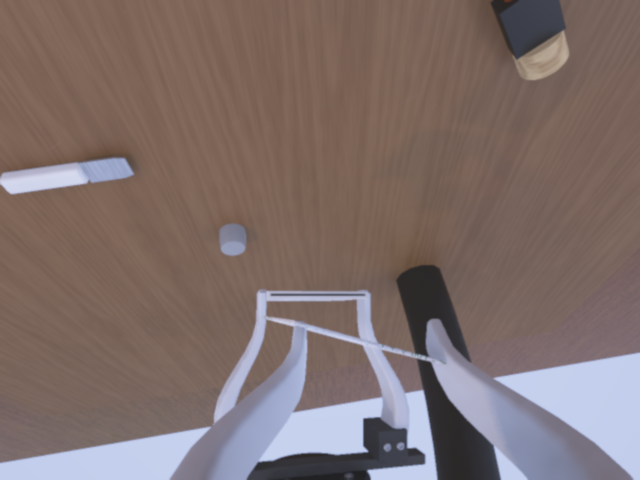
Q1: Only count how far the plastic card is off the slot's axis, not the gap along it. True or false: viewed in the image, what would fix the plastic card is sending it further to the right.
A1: True
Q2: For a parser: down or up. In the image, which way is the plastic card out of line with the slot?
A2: down
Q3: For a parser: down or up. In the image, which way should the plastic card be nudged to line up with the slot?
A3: up
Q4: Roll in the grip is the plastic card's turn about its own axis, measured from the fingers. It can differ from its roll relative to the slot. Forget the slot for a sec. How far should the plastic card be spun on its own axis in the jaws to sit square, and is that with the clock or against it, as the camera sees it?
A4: 16 degrees against the clock
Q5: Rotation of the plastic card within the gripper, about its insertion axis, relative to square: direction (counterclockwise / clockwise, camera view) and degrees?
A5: clockwise, 16°
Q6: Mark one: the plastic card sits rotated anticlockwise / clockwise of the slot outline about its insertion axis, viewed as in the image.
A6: clockwise
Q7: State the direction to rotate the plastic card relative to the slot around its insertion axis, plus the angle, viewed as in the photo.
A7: counterclockwise, 15°
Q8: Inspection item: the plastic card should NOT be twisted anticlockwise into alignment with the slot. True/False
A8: False
